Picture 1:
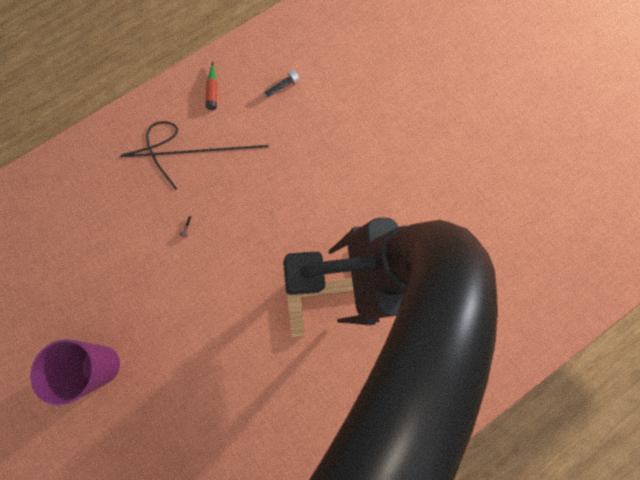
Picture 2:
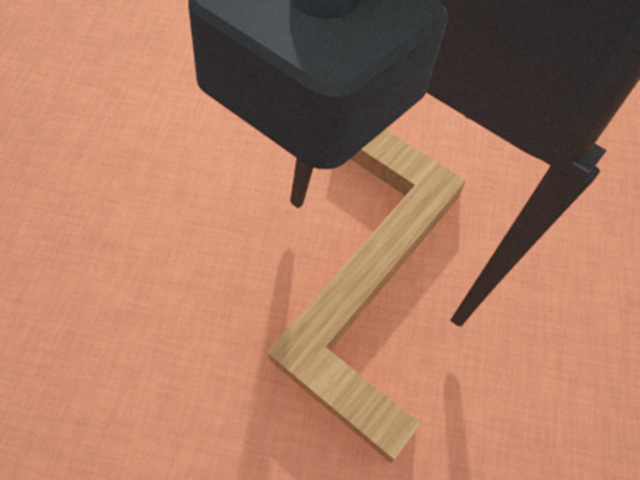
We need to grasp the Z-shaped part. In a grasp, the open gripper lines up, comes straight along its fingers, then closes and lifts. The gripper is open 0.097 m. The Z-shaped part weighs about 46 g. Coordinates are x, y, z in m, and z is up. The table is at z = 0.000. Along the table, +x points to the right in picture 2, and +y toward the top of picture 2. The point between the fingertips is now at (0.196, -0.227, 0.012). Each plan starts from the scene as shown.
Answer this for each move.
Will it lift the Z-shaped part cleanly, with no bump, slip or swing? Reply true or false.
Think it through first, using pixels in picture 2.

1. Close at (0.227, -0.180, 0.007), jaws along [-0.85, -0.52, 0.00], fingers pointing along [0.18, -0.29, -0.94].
Open fingertips: (349, 226) and (492, 147)
Their height above the table: 0.007 m
Way in: clear.
The fingers overlap it by 0.011 m from their tips.
Width at the pads: 0.022 m
Once gripped, the pads press on it about 20° from head-on.
Weight: about 46 g
Center of mass: (372, 266)
The pads can hold that.
Answer: true

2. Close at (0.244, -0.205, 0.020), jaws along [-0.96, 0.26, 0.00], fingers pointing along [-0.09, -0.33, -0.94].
Open fingertips: (372, 192) and (560, 234)
Their height above the table: 0.020 m
Way in: clear.
Between the pads: nothing. They close 0.003 m short of it.
Answer: false

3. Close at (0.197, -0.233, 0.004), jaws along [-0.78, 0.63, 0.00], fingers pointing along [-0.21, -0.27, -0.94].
Open fingertips: (300, 224) and (451, 332)
Their height above the table: 0.004 m
Way in: clear.
The fingers overlap it by 0.014 m from their tips.
Width at the pads: 0.019 m
Once gripped, the pads press on it head-on.
Weight: about 46 g
Center of mass: (372, 266)
The pads can hold that.
Answer: true
